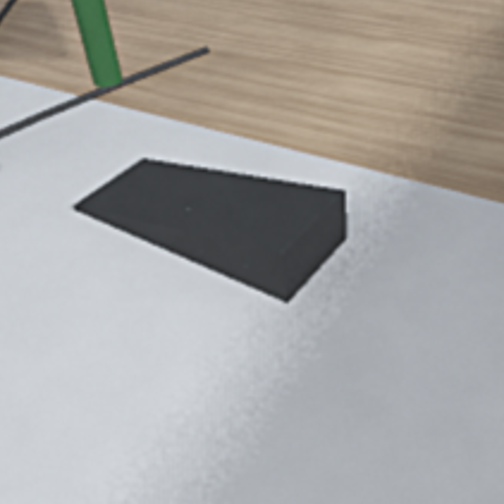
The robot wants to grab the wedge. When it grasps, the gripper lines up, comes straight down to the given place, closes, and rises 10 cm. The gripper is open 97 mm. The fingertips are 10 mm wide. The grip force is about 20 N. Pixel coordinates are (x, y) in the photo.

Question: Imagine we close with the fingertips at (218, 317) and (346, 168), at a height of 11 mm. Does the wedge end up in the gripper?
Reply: Yes.
